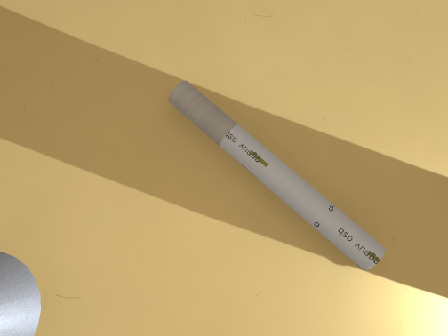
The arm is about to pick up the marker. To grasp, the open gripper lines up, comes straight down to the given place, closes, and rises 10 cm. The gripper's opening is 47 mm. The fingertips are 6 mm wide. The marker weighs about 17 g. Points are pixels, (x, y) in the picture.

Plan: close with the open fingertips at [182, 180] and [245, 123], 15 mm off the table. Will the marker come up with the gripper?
No.
